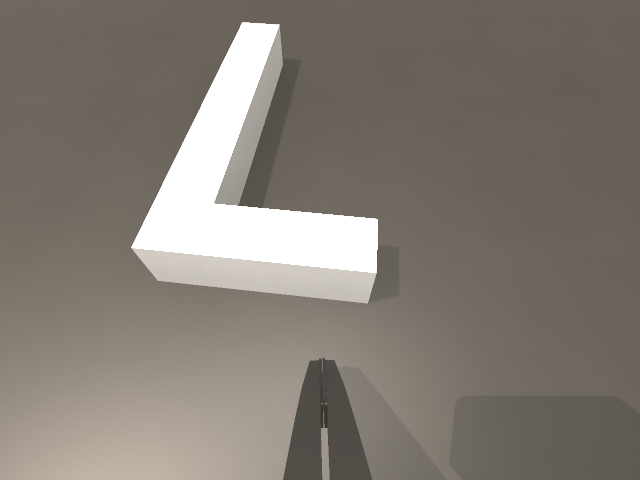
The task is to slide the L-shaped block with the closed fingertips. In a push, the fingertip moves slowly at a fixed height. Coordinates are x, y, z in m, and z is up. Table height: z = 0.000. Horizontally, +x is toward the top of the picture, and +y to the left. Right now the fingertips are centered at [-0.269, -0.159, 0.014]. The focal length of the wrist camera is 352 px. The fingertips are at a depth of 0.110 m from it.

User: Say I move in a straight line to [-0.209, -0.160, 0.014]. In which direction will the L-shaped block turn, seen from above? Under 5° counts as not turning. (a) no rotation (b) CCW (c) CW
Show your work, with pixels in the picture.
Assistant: The push goes from [322, 368] to [324, 214].
In the picture, it goes mostly up.
The center of mass is at [244, 156].
The push's line passes right of the center of mass.
Pushing up, right of the center of mass, turns it counterclockwise.
Answer: b
